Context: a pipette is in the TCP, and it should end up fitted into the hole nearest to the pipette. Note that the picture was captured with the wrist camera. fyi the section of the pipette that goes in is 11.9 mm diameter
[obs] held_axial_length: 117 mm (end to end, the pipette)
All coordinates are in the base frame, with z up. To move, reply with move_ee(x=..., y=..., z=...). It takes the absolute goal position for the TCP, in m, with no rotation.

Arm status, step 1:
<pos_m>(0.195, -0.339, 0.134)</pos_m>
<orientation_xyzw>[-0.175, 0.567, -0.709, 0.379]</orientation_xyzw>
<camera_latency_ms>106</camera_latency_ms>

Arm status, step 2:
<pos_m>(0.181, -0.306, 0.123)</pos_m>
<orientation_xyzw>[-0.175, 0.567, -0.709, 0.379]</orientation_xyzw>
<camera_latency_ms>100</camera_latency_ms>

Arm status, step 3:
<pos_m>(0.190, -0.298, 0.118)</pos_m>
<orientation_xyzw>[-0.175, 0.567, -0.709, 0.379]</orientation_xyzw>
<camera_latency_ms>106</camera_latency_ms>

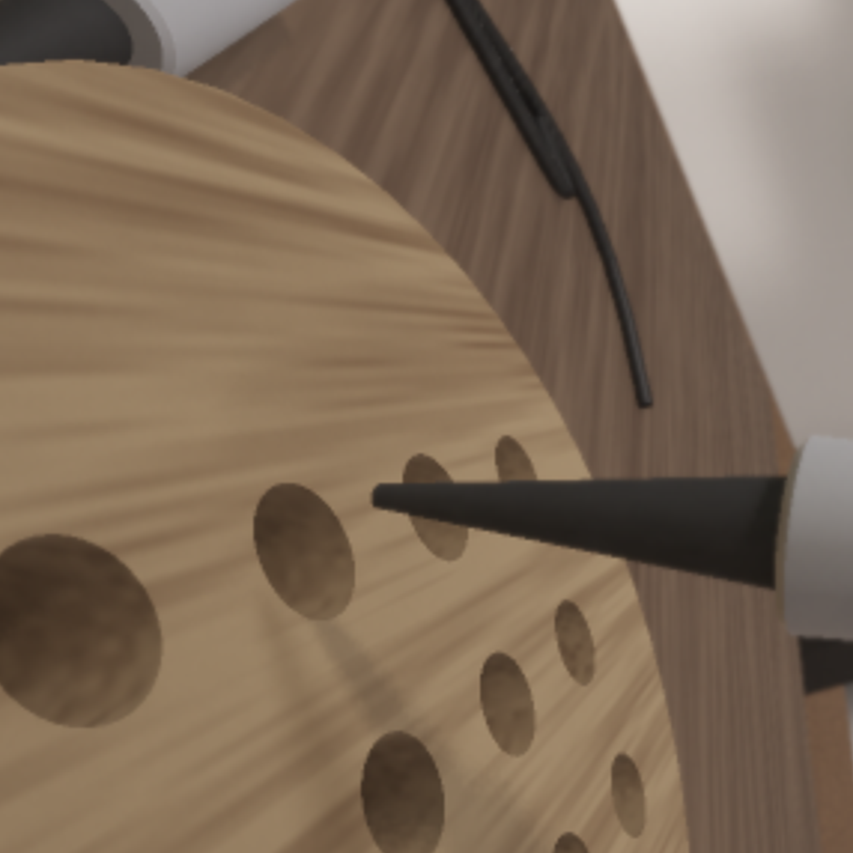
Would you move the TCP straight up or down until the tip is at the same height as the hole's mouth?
move_ee(x=0.190, y=-0.298, z=0.106)
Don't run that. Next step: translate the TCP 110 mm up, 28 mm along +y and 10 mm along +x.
move_ee(x=0.200, y=-0.270, z=0.228)
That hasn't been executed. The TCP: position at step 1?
(0.195, -0.339, 0.134)
